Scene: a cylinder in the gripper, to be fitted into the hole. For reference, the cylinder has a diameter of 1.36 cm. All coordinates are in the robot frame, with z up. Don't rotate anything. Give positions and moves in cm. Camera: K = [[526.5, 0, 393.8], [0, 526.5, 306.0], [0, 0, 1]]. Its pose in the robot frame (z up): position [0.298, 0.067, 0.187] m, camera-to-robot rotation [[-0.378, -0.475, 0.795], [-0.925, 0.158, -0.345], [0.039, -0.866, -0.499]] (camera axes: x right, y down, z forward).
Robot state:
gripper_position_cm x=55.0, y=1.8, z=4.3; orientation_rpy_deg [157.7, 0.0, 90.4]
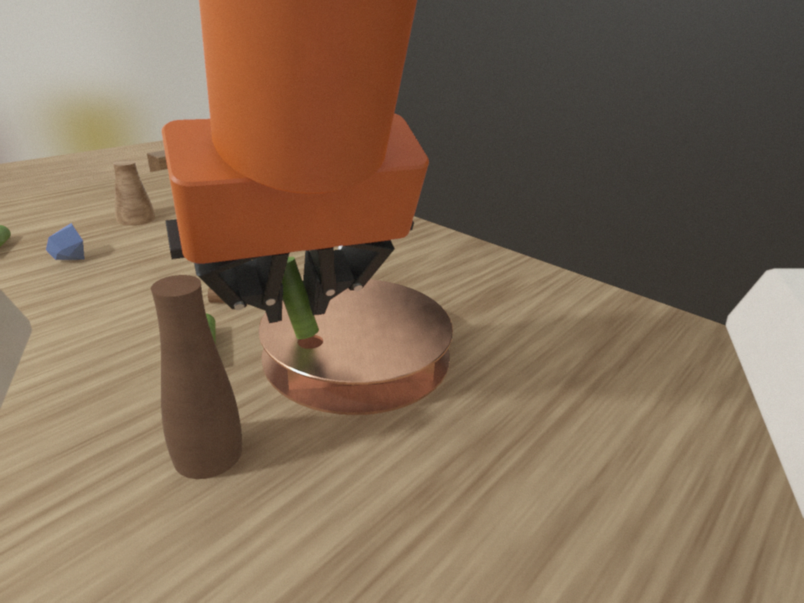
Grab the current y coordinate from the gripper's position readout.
1.8
